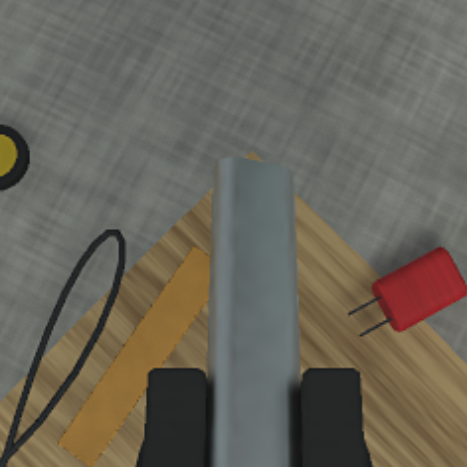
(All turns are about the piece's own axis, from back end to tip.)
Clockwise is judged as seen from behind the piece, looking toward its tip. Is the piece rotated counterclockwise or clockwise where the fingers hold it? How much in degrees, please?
Clockwise, 18°

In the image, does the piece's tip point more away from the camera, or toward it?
Away

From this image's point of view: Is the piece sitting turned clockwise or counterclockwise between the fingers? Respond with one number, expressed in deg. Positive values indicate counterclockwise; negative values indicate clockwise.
-18
